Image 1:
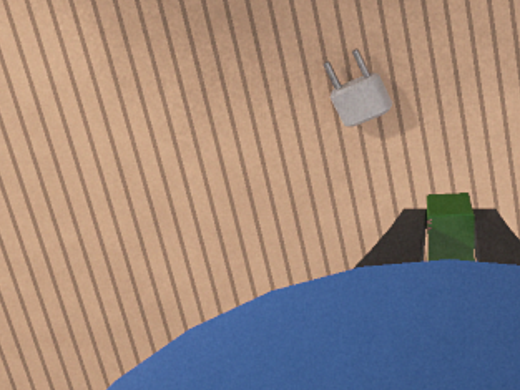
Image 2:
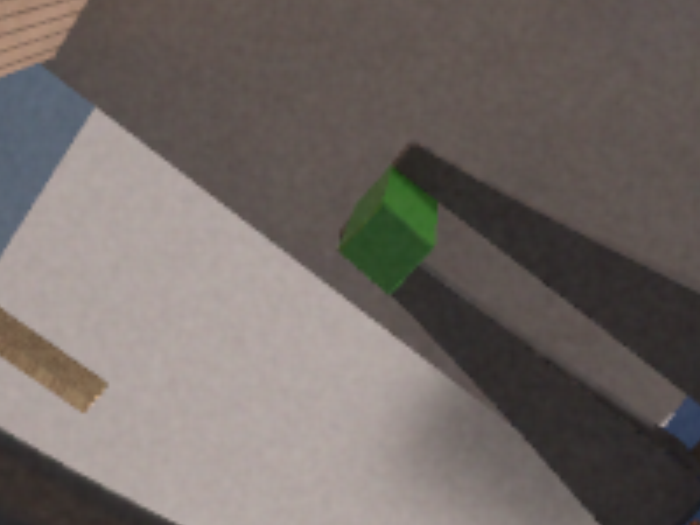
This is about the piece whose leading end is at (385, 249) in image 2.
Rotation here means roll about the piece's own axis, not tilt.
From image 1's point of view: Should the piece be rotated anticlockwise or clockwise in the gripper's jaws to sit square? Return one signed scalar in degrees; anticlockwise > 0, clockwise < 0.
-4
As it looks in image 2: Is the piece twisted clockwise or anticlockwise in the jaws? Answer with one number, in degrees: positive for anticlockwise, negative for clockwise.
-4
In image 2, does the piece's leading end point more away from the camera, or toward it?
Toward
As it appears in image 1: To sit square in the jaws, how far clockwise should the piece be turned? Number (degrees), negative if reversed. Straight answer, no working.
+4
